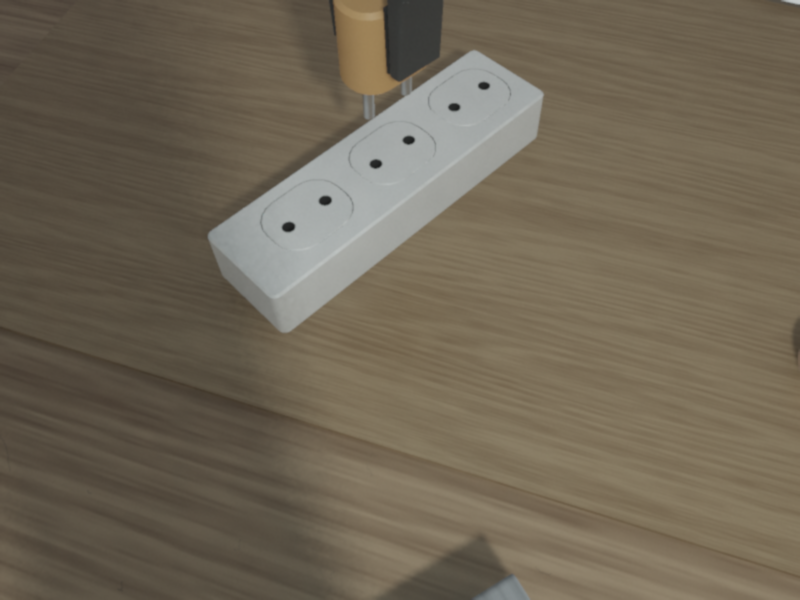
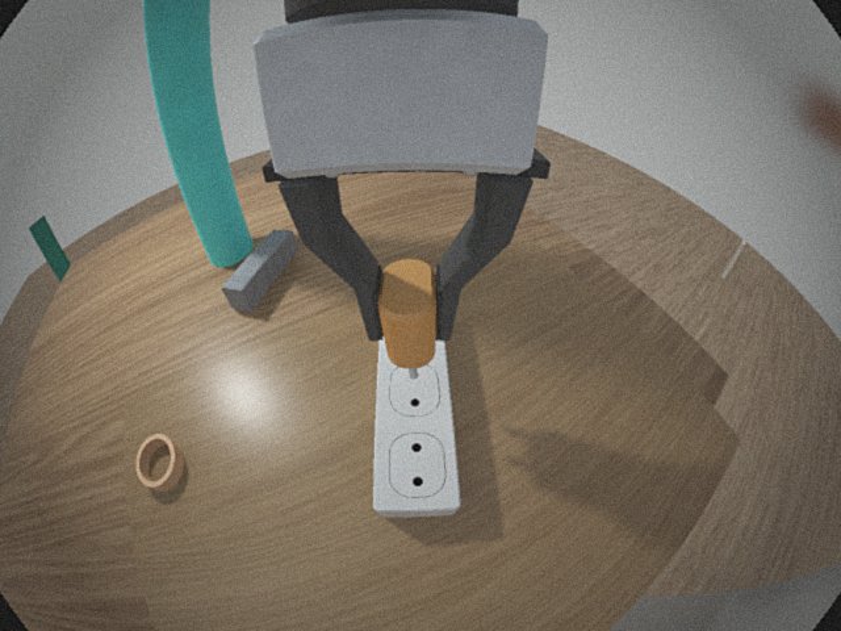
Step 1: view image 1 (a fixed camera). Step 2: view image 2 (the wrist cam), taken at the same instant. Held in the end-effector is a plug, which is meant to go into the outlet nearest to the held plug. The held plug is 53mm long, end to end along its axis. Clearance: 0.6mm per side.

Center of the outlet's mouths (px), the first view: (392, 151)
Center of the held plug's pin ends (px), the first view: (387, 104)
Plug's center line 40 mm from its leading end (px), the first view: (385, 17)
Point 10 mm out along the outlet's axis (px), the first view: (391, 134)
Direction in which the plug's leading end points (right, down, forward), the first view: [0.01, 0.53, 0.85]
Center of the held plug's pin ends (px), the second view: (413, 360)
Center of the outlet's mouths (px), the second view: (414, 388)
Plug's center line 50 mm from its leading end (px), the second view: (407, 290)
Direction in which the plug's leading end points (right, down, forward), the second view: [0.03, 0.68, 0.73]
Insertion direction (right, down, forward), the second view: [0.00, 0.68, 0.73]
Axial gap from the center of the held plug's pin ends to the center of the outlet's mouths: 27.1 mm
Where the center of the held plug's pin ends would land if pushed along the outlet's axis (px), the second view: (414, 386)
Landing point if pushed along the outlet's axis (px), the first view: (390, 153)
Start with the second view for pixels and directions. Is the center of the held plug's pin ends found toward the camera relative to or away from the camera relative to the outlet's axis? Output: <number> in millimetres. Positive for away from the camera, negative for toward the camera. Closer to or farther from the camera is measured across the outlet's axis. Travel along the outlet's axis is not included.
+1.2
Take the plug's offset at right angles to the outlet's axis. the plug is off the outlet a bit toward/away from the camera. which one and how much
away, 1.2 mm
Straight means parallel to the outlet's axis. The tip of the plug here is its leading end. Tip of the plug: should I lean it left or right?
Left.
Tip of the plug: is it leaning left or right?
Right.
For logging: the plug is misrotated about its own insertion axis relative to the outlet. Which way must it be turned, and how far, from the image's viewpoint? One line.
counterclockwise 2 degrees
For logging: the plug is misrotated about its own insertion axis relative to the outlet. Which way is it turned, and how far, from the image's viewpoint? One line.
clockwise 2 degrees
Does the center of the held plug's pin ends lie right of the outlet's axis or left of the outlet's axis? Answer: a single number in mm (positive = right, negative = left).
0.0
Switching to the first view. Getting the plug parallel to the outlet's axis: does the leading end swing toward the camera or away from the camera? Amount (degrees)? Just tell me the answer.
Toward, 1°
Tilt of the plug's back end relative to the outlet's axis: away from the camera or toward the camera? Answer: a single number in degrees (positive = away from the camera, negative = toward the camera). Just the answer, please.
-1
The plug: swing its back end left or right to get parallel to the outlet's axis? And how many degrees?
Left, 1°
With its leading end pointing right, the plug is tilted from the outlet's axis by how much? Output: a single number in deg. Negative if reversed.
-1
